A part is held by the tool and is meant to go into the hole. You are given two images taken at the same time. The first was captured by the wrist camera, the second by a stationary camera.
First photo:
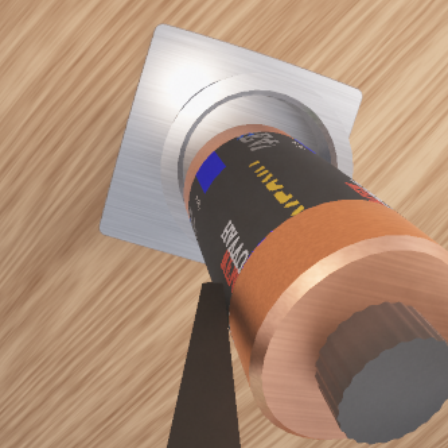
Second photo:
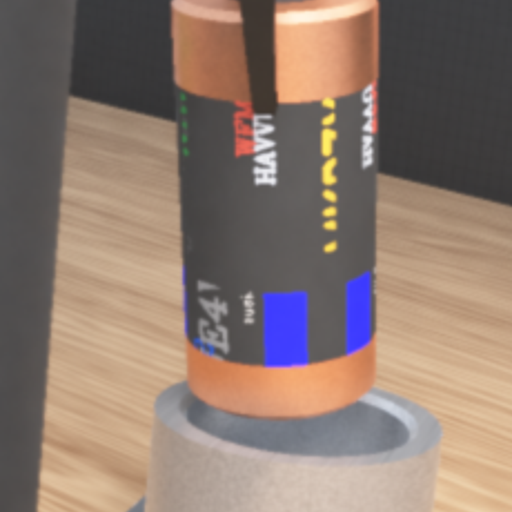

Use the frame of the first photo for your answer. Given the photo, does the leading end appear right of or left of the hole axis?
Left

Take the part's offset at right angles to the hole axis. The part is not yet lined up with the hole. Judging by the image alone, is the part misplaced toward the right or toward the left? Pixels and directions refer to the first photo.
Toward the left

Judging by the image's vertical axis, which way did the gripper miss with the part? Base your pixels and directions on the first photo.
Down

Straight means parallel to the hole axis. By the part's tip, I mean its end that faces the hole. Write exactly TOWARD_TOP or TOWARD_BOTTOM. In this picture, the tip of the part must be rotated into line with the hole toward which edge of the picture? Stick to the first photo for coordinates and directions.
TOWARD_BOTTOM
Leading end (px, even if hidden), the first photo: x=249, y=188
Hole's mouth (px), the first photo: x=259, y=172
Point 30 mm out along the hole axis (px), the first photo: x=271, y=187
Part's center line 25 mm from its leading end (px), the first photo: x=267, y=212
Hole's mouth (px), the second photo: x=299, y=415
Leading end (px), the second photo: x=282, y=382
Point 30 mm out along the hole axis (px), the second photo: x=310, y=304
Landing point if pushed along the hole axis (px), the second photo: x=279, y=408
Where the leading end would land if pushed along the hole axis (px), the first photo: x=247, y=184

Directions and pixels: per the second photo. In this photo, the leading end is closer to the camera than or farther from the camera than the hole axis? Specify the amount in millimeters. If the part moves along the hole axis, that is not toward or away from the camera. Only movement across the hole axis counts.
4.3 mm farther

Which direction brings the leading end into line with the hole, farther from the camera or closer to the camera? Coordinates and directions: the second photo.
Closer
